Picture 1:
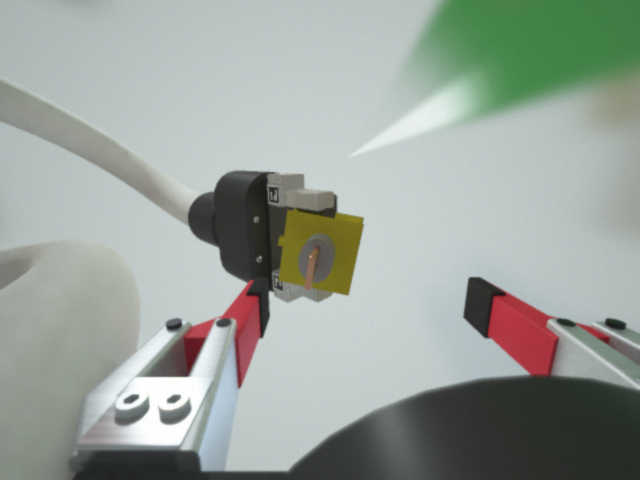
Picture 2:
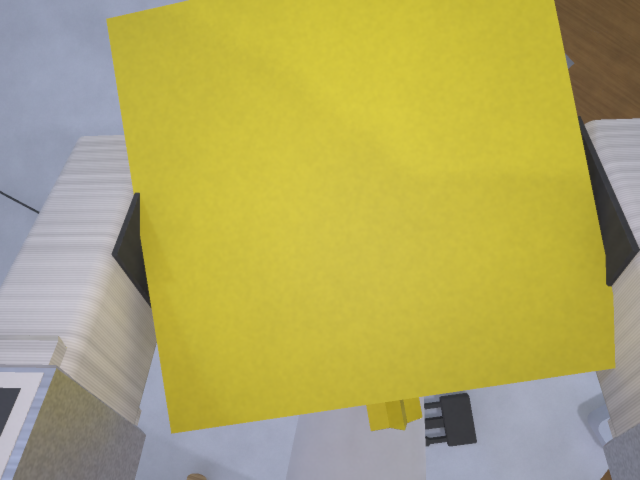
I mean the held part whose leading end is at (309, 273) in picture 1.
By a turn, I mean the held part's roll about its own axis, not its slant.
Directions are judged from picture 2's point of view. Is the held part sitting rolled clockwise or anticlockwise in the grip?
anticlockwise
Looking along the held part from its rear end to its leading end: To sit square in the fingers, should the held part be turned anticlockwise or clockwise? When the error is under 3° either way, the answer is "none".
clockwise
